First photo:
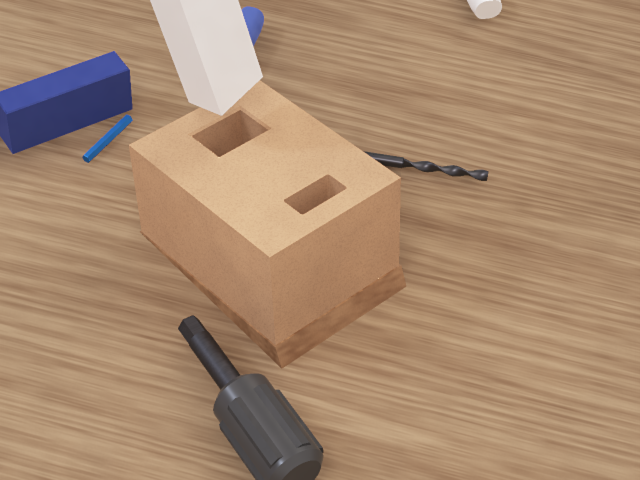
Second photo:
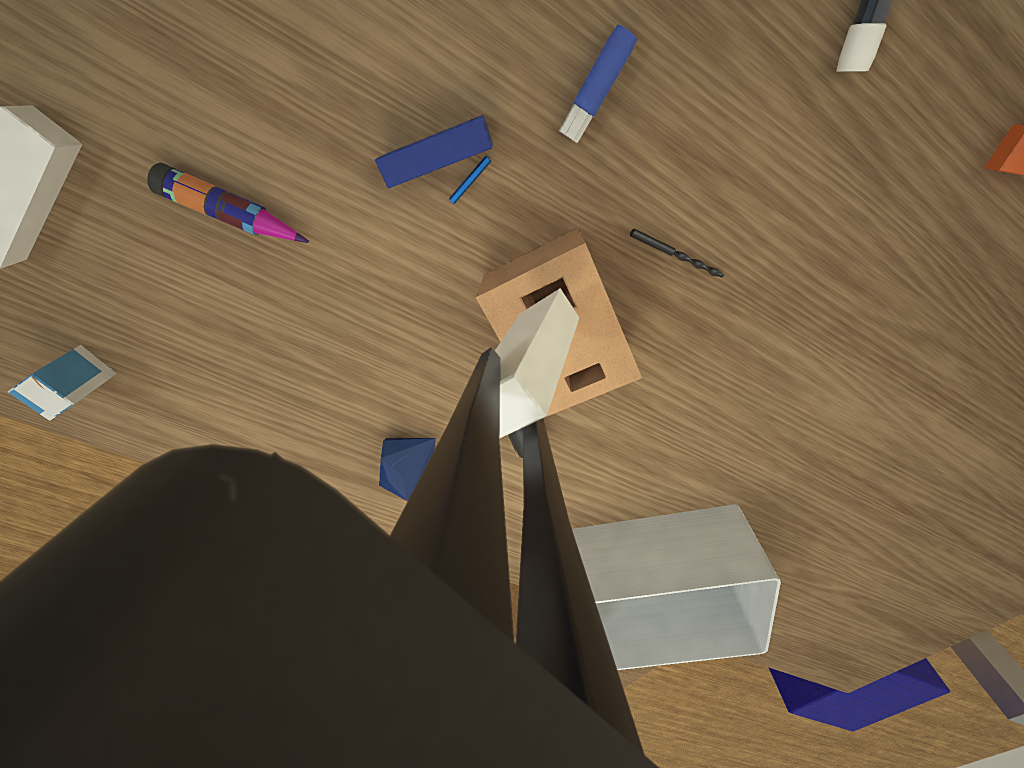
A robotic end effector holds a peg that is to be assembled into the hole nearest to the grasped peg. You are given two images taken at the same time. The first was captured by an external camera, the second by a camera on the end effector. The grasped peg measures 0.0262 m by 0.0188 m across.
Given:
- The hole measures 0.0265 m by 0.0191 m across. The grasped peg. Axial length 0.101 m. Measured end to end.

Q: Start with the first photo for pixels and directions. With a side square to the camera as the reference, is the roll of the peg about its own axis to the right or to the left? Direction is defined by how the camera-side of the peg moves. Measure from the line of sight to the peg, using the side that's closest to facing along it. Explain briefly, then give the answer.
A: Across its tip, its midline runs from (207, 109) to (245, 73)
Square to the camera, that would run from (198, 100) to (254, 81)
So it's rolled about 36° to the right
Final answer: Right
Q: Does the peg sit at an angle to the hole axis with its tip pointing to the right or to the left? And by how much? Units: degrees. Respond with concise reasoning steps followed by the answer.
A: Tip at (226, 91)
30 mm back along its center line: (206, 34)
If it were straight, that would be at (221, 30)
The difference has a component of 15.1 px to the left
At about 2.53 px/mm, that's 15.1 / 2.53 = 6.0 mm
Its rear end leans asin(6.0 / 30) = 12° that way, so its tip points to the right
Final answer: 12° right
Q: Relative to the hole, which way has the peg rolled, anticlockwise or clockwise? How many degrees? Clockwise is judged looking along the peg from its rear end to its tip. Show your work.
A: Across its tip, its midline runs from (207, 109) to (245, 73)
Matched to the hole, that would run from (204, 107) to (248, 74)
So it's rolled about 9° anticlockwise
Final answer: 9° anticlockwise
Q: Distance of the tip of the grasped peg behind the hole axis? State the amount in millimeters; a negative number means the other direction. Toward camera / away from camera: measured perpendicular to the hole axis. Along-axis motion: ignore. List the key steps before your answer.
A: The first photo: tip at (226, 91), hole at (229, 131)
The second photo: tip at (549, 314), hole at (548, 302)
Let g be the gap along the axis, d the offset away from the first photo's camera, and s the offset to the right in the first photo
s ≈ 0.0 mm
In the first photo it looks 16.5 mm out along the axis: 0.78 g + 0.62 d = 16.5
In the second photo it looks 6.6 mm out along the axis: 0.31 g - 0.91 d + 0.26 s = 6.6
Solving: g = 21.2 mm, d = 0.0 mm
Final answer: 0.0
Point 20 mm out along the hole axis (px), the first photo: (226, 93)
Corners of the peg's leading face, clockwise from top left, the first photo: (192, 103), (230, 67), (260, 79), (222, 115)
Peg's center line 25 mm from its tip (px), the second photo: (541, 331)
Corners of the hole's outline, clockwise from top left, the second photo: (520, 298), (562, 277), (576, 307), (535, 325)
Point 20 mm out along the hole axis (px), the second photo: (549, 314)
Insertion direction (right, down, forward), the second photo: [0.04, -0.47, 0.88]
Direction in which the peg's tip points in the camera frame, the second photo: [0.24, -0.47, 0.85]
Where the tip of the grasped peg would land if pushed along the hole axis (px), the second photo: (548, 302)
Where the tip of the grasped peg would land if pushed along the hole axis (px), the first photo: (230, 131)
